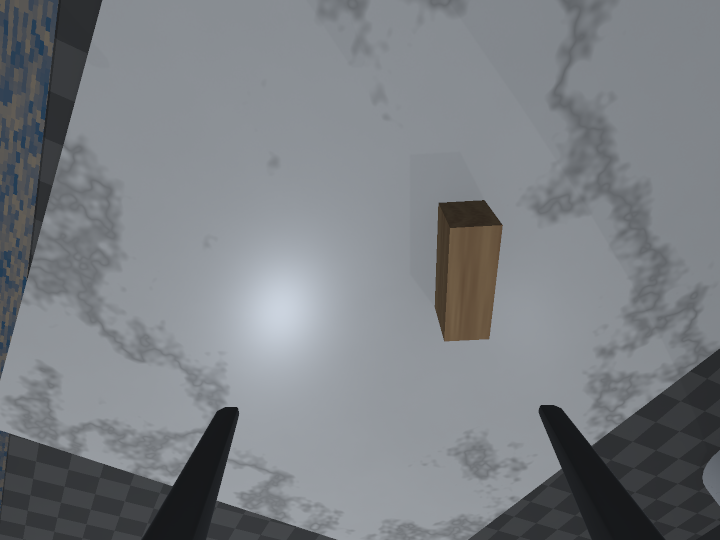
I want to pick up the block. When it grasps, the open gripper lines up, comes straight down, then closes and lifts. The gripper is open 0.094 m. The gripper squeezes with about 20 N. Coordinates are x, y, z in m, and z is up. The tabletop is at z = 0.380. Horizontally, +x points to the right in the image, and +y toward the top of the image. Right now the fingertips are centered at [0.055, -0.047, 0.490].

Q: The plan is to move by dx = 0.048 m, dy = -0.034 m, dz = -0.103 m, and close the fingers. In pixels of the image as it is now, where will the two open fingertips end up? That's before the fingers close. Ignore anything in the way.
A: [376, 308] and [544, 307]

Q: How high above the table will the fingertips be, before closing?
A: 0.007 m

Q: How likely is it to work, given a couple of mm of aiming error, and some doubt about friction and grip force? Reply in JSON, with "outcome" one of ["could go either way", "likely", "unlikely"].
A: {"outcome": "likely"}
